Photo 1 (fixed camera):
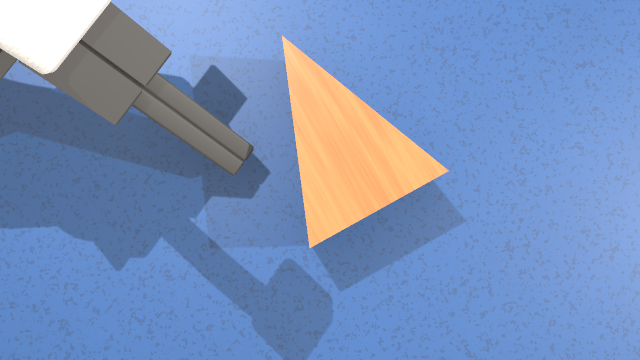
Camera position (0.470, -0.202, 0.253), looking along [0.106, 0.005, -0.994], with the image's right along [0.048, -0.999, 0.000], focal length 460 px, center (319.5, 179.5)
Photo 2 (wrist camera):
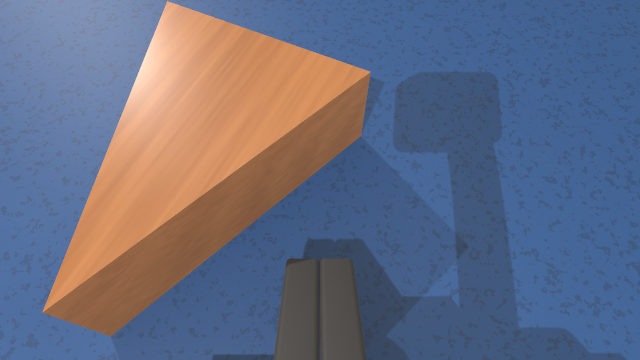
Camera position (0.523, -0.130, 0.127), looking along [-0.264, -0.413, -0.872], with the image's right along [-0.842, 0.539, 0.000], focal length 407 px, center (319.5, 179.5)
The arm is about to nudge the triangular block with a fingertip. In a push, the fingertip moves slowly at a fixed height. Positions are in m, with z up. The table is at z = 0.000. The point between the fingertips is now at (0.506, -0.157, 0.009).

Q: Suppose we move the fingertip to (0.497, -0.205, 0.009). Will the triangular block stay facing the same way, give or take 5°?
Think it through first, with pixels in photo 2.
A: The push goes from (319, 280) to (266, 152).
In photo 2, it goes mostly up.
The center of mass is at (219, 138). Projected to the push's height, it's at (224, 151).
The push's line passes right of the center of mass.
Pushing up, right of the center of mass, turns it counterclockwise.
Answer: No.

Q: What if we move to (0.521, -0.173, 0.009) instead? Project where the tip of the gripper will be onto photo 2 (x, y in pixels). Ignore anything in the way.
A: (246, 263)
